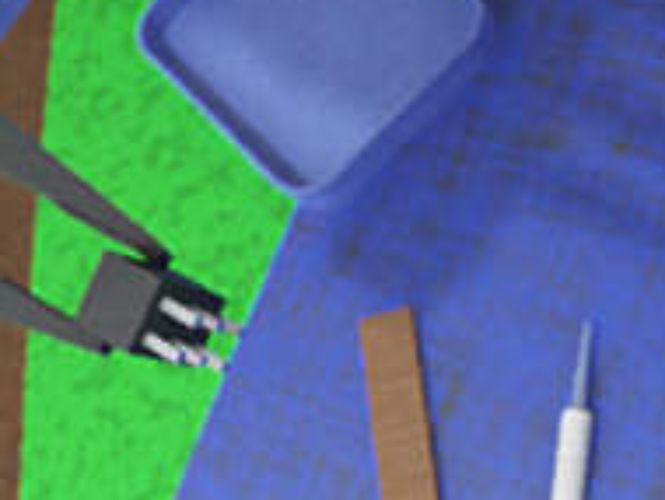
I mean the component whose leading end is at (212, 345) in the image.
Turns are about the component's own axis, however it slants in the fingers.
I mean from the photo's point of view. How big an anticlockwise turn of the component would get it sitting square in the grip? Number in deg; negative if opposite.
-14
